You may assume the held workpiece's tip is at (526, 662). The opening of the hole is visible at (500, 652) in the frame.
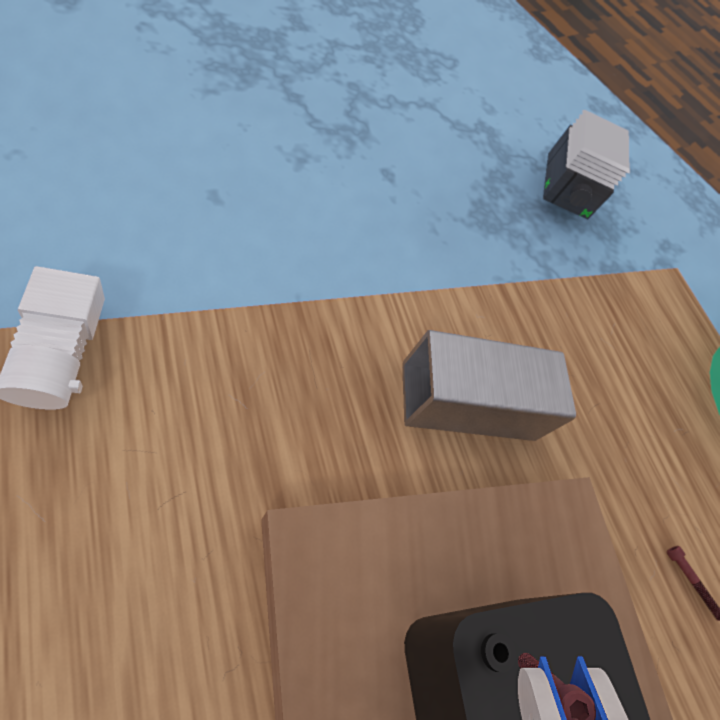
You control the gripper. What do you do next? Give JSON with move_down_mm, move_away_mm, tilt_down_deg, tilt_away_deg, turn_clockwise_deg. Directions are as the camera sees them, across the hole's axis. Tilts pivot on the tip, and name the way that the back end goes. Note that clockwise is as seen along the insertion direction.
{"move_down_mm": -1.6, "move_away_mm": 0.0, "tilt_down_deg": -13, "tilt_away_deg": 16, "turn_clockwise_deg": 0}
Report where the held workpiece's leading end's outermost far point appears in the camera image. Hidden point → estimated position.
(534, 663)
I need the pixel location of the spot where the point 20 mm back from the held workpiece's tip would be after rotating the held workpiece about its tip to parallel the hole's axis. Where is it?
(582, 666)
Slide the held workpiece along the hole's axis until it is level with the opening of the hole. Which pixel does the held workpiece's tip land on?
(501, 660)
